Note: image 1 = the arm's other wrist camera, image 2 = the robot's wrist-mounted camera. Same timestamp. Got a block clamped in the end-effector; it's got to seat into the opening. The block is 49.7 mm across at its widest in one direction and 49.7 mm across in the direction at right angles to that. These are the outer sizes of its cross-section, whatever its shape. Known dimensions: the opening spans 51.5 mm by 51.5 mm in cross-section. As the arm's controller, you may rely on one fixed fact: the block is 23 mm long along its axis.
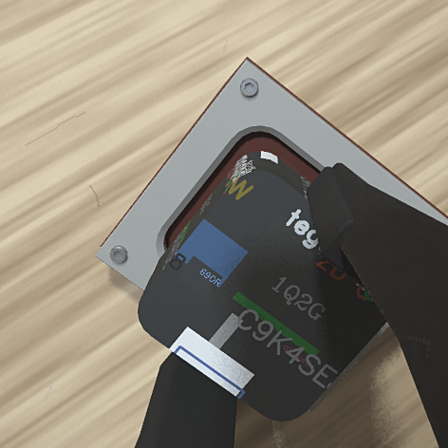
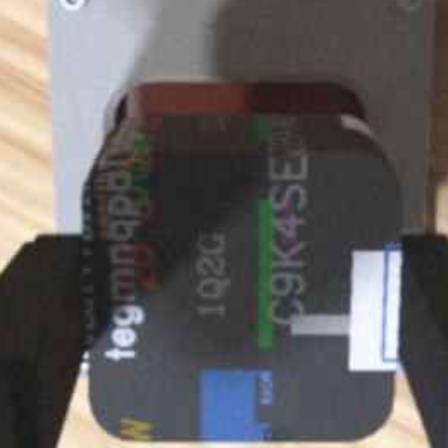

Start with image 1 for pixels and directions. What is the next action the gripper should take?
It's lined up and straight, so guide it straight in.
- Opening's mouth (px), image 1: [268, 237]
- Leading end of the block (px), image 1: [270, 266]
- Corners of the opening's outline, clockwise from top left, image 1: [254, 120], [387, 224], [281, 345], [151, 250]
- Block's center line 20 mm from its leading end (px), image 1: [270, 296]
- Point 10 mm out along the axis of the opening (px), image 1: [268, 248]
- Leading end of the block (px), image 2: [240, 248]
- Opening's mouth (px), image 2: [240, 206]
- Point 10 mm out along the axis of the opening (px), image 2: [240, 223]
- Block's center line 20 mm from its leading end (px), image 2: [241, 293]
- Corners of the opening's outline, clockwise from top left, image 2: [111, 83], [369, 83], [362, 322], [117, 322]
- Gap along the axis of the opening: 24 mm
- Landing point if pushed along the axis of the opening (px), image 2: [239, 205]
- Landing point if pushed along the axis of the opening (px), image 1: [269, 237]
